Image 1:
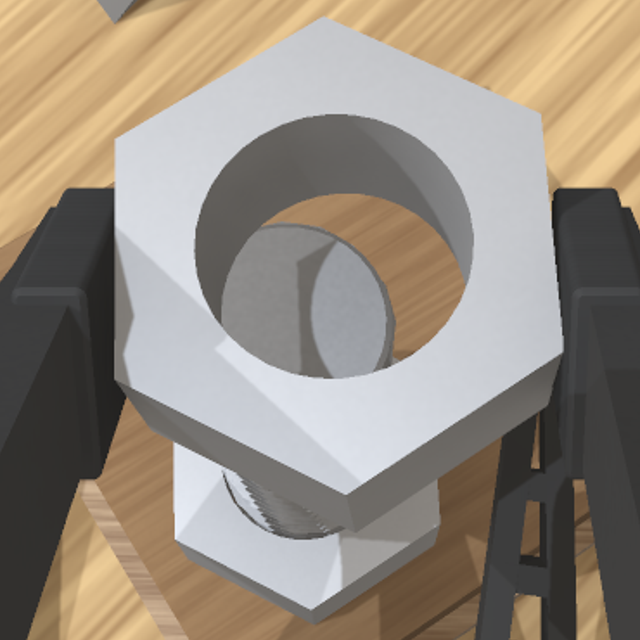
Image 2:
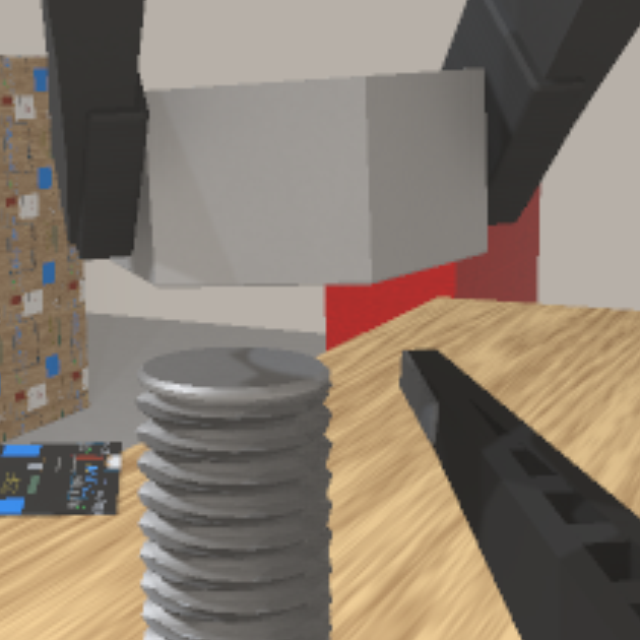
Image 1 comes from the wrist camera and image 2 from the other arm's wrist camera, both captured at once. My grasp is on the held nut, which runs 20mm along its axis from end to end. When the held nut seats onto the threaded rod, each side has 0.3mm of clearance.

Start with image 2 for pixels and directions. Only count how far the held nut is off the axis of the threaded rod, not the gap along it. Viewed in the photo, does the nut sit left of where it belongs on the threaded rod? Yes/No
No
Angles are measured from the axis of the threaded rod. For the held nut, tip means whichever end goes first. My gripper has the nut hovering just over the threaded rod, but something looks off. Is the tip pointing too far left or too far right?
Too far right.
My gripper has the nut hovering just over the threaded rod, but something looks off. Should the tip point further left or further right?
Further left.
